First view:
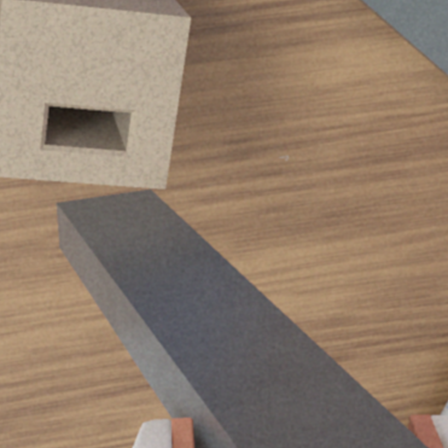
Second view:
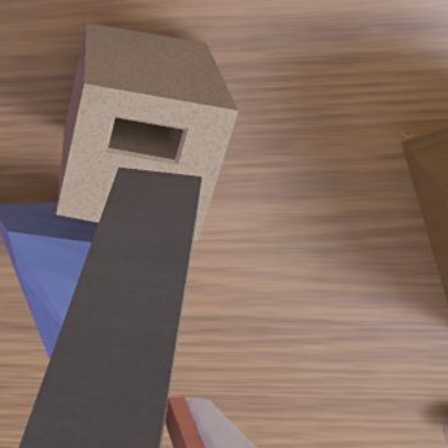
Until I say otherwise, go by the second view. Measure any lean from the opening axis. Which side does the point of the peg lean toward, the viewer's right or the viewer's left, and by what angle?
The viewer's right, 11°
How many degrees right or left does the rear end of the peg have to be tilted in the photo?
11° right.
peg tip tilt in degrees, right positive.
11
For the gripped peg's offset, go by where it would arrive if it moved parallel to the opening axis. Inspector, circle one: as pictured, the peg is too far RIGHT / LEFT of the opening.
Right
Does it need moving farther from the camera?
Yes.
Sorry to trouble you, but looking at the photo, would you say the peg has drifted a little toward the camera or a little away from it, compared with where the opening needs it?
toward
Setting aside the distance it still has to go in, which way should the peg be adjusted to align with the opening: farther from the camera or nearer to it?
Farther
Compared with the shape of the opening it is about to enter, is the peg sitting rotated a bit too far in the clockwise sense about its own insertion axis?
No
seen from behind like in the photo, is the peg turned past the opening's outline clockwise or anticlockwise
anticlockwise
